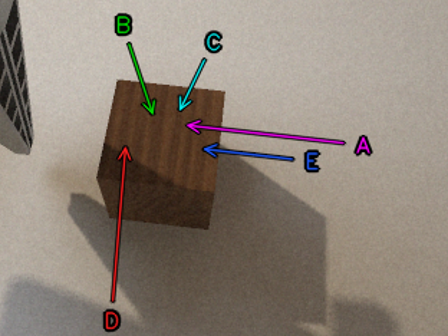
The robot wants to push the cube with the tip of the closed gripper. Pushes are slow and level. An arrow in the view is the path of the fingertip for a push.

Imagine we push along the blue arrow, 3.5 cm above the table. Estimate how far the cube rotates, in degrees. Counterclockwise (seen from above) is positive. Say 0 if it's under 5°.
0
